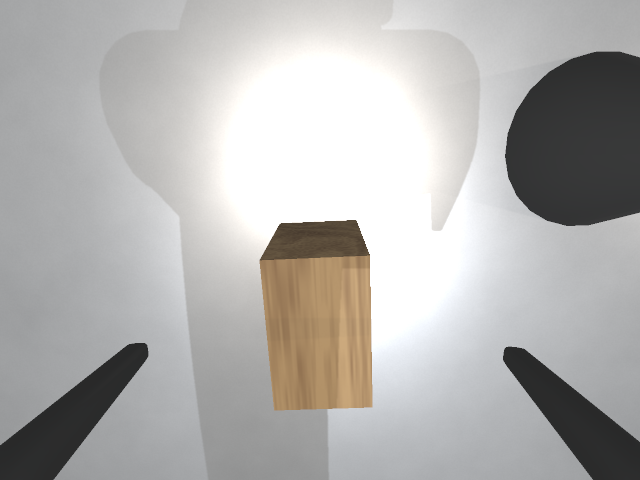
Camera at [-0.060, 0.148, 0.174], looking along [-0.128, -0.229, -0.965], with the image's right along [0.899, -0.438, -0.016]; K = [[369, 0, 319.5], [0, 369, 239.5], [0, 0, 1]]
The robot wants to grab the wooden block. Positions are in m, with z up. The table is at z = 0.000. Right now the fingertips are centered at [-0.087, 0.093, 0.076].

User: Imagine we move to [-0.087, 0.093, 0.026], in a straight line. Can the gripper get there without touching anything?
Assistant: Yes

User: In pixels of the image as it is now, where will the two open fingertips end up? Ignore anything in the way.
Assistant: [202, 286] and [448, 288]

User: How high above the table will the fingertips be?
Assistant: 0.026 m
